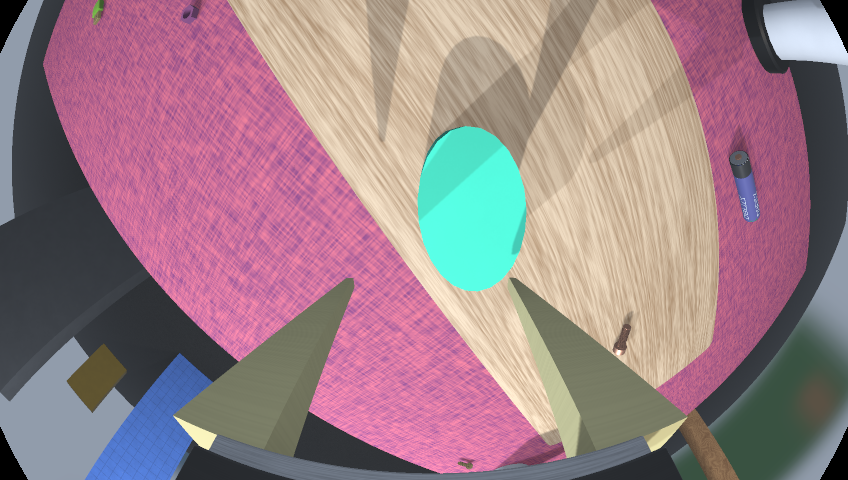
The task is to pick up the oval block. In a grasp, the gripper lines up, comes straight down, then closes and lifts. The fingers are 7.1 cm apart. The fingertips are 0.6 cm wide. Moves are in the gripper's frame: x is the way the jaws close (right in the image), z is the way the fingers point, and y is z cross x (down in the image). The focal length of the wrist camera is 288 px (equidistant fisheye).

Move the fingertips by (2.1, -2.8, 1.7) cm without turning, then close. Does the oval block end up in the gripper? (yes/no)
yes

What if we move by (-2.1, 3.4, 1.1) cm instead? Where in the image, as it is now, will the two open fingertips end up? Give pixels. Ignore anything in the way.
(330, 323) and (457, 326)

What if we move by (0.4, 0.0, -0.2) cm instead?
(361, 284) and (517, 283)

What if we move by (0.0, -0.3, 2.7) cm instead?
(364, 252) and (496, 252)

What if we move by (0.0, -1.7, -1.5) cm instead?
(339, 263) and (522, 263)

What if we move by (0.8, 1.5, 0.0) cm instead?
(373, 309) and (519, 307)
